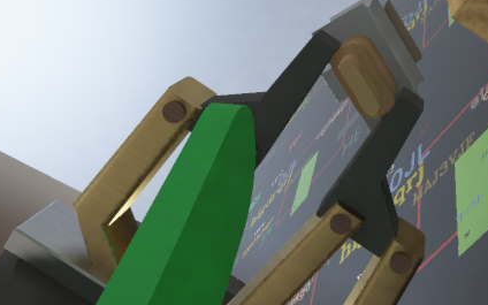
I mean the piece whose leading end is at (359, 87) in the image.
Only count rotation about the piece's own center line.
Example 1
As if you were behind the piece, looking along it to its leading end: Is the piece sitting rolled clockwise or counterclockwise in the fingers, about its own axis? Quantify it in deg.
25° counterclockwise

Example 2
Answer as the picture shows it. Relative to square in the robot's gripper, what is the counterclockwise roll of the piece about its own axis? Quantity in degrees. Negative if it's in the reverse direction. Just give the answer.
-25

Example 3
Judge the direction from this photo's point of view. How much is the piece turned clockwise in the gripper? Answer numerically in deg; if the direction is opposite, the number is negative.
25

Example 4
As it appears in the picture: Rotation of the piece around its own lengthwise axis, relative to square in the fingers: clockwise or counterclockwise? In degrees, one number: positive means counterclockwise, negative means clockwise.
-25
